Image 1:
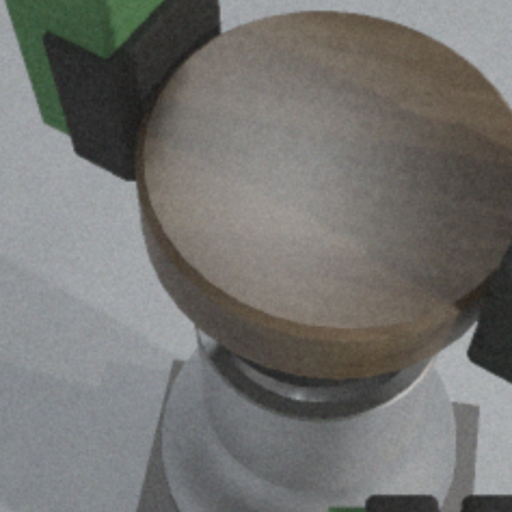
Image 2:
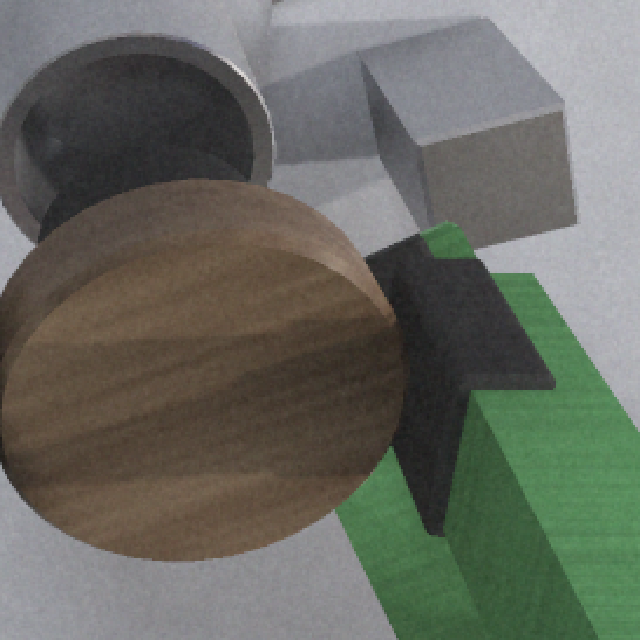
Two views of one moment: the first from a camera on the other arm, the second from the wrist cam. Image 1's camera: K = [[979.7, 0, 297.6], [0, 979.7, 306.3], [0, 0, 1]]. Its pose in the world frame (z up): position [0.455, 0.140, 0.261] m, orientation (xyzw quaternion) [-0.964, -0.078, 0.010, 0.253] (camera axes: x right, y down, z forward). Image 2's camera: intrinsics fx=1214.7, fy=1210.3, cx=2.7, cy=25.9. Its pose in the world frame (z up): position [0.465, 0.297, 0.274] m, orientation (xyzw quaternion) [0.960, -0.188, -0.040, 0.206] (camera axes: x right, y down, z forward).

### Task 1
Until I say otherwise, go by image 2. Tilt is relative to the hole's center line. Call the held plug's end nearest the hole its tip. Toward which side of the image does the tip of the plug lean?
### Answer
Left
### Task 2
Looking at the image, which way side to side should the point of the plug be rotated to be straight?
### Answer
Right
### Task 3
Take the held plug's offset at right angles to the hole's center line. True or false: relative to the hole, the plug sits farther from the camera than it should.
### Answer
True
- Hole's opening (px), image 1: (319, 303)
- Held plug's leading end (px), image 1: (314, 288)
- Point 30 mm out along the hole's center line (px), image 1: (329, 184)
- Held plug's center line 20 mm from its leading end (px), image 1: (328, 207)
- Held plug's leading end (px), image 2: (152, 245)
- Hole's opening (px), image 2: (133, 161)
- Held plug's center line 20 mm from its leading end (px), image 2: (183, 348)
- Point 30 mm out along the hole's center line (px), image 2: (160, 298)
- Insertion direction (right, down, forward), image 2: [0.00, -0.41, 0.91]
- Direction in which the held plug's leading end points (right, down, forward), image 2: [-0.06, -0.41, 0.91]
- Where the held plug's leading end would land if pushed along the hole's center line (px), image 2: (142, 192)
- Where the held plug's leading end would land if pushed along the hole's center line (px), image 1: (311, 332)
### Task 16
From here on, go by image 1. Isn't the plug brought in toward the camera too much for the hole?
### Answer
Yes
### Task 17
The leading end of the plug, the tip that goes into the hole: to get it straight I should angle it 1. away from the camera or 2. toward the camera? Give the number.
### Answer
2
